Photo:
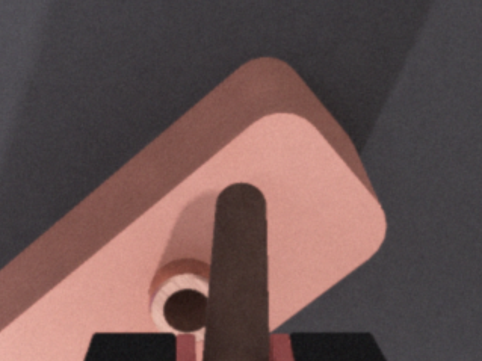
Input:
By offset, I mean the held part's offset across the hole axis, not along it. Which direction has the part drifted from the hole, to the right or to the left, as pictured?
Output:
It has drifted to the right.

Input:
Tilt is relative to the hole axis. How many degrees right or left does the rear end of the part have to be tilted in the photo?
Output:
4° right.

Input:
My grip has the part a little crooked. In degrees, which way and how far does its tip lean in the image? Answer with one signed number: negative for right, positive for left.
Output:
-4°

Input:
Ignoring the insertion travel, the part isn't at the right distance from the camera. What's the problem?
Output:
It's too close to the camera.
